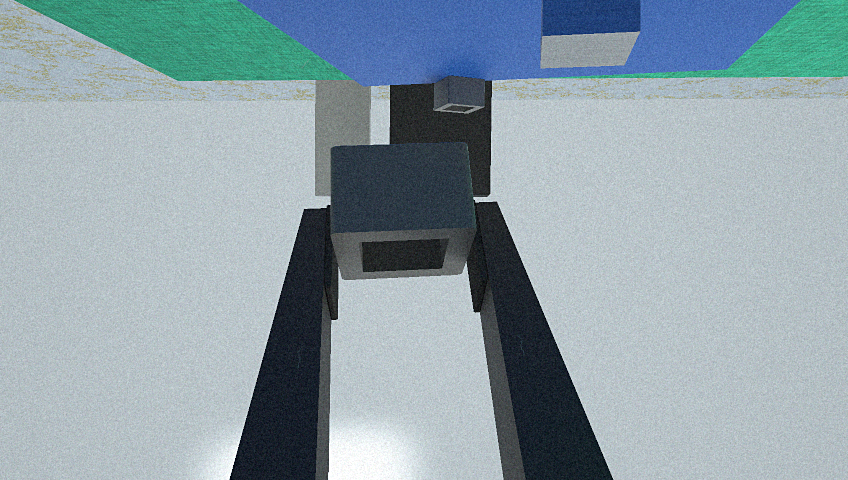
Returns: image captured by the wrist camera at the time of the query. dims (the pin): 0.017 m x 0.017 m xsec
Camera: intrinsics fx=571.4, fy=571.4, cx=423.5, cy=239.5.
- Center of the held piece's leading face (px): (398, 176)
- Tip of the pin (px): (585, 51)
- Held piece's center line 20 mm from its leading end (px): (403, 254)
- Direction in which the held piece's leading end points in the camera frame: [-0.07, -0.92, 0.38]
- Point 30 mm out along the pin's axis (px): (583, 205)
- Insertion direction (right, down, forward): [0.03, -1.00, 0.05]
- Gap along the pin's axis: 2.11 cm
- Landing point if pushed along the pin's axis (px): (401, 90)
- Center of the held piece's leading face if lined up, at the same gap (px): (584, 159)
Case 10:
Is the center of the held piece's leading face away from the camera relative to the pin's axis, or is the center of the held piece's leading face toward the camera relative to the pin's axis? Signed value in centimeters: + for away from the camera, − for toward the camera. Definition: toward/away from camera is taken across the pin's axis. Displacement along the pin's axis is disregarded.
2.37
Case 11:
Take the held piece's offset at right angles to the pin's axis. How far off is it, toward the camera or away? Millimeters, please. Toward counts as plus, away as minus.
-23.7 mm
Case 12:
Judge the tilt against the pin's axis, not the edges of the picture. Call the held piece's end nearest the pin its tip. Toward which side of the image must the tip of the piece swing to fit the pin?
Right
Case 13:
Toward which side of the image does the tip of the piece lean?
Left
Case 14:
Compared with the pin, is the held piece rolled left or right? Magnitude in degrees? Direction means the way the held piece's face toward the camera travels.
Right, 13°
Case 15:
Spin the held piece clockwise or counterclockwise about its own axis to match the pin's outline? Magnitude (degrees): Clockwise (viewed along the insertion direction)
Counterclockwise, 13°
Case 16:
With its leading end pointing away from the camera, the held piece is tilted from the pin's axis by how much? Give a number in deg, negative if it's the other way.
19
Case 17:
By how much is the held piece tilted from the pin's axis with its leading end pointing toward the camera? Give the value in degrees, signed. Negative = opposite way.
-19
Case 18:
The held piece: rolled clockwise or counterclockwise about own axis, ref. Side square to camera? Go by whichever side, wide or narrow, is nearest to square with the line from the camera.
Clockwise
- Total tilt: 20°
